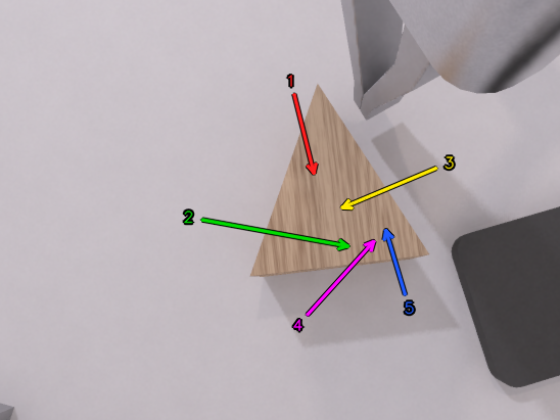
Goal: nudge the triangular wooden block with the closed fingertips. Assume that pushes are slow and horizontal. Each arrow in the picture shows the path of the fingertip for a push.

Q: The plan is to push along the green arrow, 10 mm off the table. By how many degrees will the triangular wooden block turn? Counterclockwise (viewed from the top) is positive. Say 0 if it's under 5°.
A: 53
